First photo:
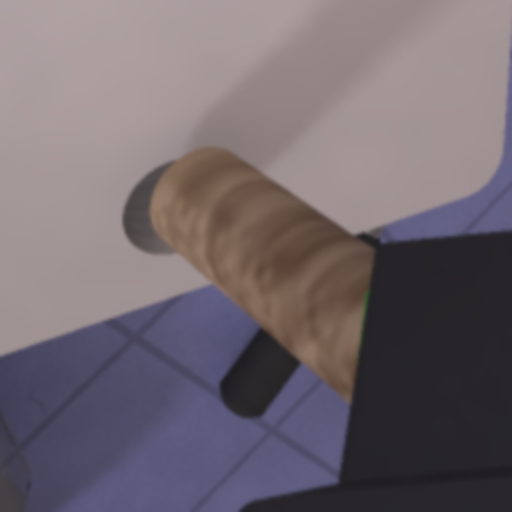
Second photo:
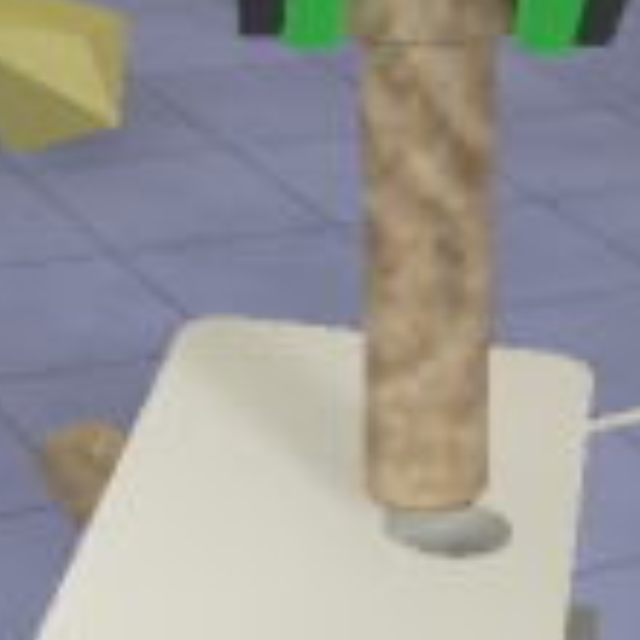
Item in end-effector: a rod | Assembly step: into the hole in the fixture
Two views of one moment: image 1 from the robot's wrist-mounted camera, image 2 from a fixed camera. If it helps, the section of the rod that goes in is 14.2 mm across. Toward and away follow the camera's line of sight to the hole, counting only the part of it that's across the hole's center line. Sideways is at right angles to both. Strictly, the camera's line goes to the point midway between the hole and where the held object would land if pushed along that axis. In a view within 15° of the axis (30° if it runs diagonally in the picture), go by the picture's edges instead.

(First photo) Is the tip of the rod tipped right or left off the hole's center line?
Left

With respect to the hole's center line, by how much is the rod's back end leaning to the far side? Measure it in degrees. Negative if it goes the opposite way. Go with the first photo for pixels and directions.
-2

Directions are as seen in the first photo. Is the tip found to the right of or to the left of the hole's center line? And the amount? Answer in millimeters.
2.9 mm right

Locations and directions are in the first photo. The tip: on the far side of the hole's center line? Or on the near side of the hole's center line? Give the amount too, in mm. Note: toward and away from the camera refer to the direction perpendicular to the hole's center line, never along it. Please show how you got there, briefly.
The first photo: tip at [196, 193], hole at [178, 207]
The second photo: tip at [425, 498], hole at [447, 527]
Let g be the gap along the axis, d the offset away from the first photo's camera, and s the offset to the right in the first photo
s ≈ 2.9 mm
In the first photo it looks -0.1 mm out along the axis: 0.61 g + 0.79 d - 0.01 s = -0.1
In the second photo it looks 3.0 mm out along the axis: 0.9 g + 0.17 d + 0.41 s = 3.0
Solving: g = 2.4 mm, d = -1.9 mm
=> 1.9 mm to the near side
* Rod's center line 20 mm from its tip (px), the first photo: [273, 253]
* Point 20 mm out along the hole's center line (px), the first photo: [234, 288]
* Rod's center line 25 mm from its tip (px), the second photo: [426, 282]
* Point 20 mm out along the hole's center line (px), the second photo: [465, 364]
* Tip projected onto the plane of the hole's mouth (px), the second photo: [423, 517]
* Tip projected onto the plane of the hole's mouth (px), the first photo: [189, 185]
